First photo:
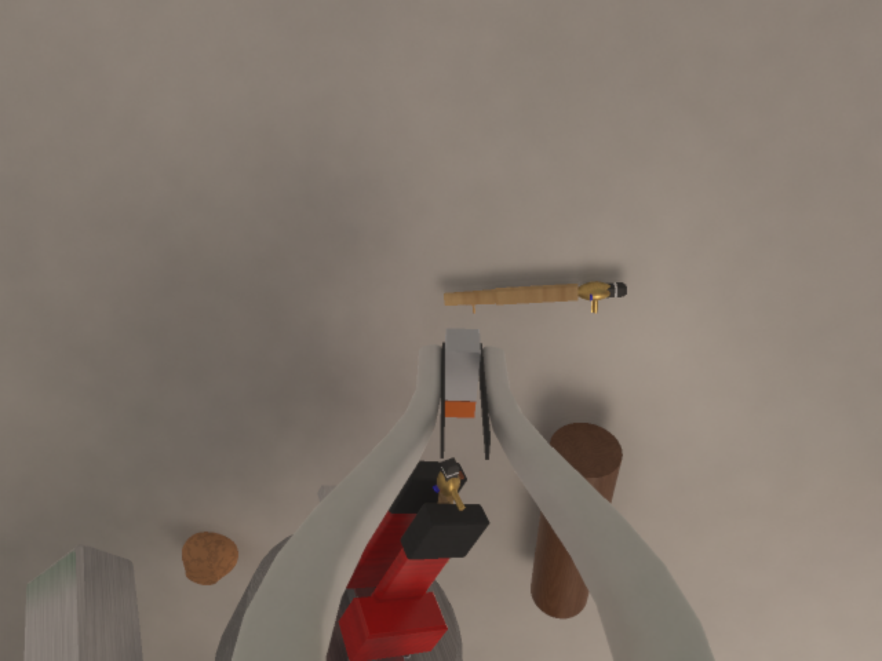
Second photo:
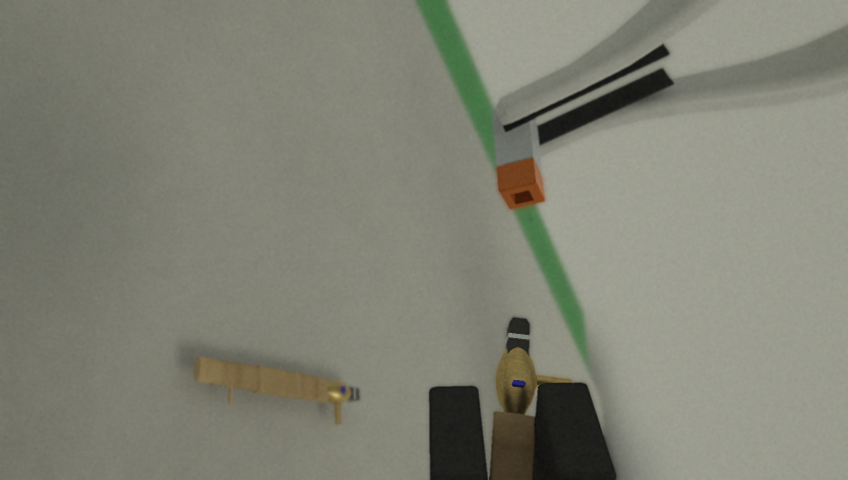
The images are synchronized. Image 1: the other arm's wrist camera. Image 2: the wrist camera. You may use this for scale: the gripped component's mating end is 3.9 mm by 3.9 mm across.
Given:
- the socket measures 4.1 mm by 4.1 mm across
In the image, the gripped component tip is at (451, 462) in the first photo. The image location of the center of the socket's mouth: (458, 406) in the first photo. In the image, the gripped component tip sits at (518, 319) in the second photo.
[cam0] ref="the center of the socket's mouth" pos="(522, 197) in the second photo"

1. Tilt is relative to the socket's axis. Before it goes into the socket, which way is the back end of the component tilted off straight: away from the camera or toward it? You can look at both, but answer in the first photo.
The back end is tilted 6° away from the camera.
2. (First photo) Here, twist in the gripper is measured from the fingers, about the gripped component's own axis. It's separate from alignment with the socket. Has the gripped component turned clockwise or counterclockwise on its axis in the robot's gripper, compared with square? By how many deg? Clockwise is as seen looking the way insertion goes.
clockwise, 3°
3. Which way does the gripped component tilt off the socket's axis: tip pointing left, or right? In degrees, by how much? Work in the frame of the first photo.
right, 2°
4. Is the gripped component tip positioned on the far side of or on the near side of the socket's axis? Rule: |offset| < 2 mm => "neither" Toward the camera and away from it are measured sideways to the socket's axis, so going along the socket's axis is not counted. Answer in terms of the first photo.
far side
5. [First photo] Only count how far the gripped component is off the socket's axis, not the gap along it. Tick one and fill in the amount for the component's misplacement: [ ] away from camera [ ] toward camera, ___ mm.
Away from camera, 2.6 mm
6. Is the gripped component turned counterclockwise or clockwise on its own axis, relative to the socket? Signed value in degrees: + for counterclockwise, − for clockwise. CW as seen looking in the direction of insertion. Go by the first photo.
-25
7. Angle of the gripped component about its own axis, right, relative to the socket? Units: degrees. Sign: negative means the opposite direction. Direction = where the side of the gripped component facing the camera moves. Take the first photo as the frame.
25
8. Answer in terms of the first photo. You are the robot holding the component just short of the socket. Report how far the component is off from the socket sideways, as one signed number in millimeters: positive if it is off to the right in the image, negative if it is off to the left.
-1.0 mm
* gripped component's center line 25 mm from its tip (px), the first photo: (445, 502)
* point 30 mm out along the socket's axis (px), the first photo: (453, 474)
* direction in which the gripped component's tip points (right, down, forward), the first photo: [0.06, -0.66, -0.75]
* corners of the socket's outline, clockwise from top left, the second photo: (509, 194), (529, 190), (534, 200), (515, 204)
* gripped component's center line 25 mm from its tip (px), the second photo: (512, 459)
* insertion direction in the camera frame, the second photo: [0.01, -0.86, 0.50]
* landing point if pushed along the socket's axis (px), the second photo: (509, 198)
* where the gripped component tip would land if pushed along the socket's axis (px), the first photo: (455, 398)
